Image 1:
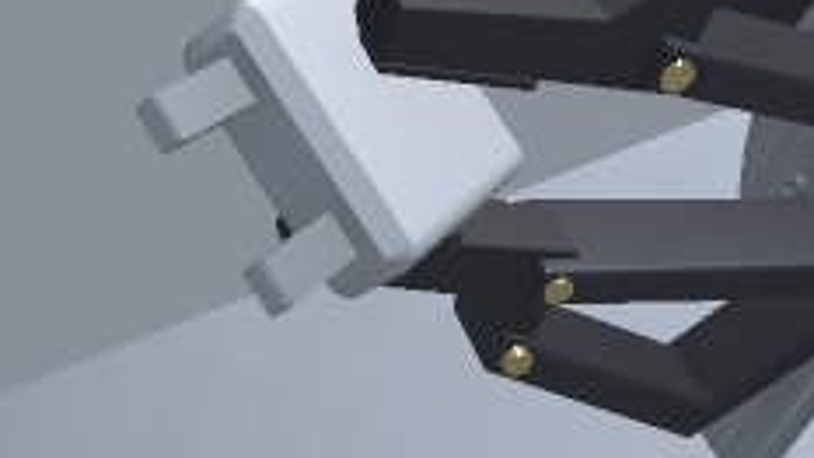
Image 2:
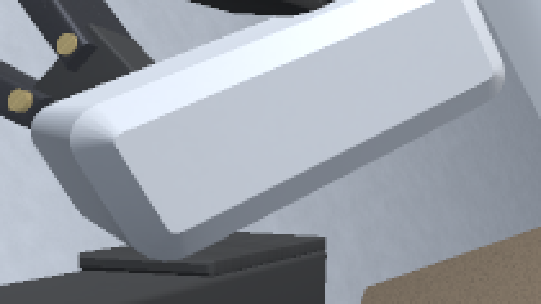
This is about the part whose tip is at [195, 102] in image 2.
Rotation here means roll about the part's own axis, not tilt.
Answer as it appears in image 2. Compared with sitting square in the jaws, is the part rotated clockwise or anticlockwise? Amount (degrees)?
anticlockwise, 30°
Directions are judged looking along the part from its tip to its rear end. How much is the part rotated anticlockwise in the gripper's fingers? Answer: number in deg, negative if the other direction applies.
-30
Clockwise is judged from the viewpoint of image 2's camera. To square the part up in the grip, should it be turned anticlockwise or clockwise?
clockwise
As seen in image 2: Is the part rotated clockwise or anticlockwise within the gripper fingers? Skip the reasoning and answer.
anticlockwise
